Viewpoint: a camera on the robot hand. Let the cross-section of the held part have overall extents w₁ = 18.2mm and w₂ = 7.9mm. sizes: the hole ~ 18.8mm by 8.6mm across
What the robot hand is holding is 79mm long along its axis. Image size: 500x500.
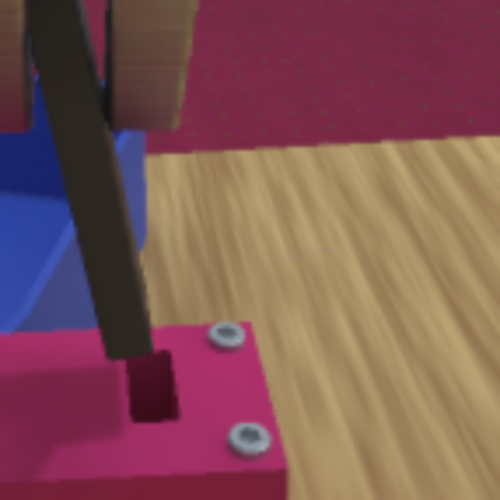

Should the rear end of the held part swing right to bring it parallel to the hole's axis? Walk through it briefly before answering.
Bottom at (128, 328)
50 mm back along its center line: (67, 62)
If it were straight, that would be at (120, 58)
The difference has a component of 53.7 px left
At about 6.59 px/mm, that's 53.7 / 6.59 = 8.1 mm
Its rear end leans asin(8.1 / 50) = 9° that way, so its bottom points right
So: Yes
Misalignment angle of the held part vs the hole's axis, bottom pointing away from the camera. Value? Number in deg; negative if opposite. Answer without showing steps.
-1
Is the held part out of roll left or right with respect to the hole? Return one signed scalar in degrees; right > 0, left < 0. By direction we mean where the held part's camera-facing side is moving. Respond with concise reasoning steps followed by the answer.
Across its bottom, its midline runs from (111, 331) to (146, 325)
Matched to the hole, that would run from (111, 331) to (146, 325)
So it's rolled about 0°
So: 0
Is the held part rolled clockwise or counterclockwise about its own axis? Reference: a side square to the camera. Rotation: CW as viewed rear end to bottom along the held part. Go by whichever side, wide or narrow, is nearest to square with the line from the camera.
Clockwise
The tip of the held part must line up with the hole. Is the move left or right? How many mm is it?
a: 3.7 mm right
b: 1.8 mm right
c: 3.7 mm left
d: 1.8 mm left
a
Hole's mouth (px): (151, 385)
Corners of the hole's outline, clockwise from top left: (124, 352), (171, 349), (181, 421), (130, 423)
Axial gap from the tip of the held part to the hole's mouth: 14.5 mm
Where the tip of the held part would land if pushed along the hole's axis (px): (130, 396)
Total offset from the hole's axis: 4.7 mm
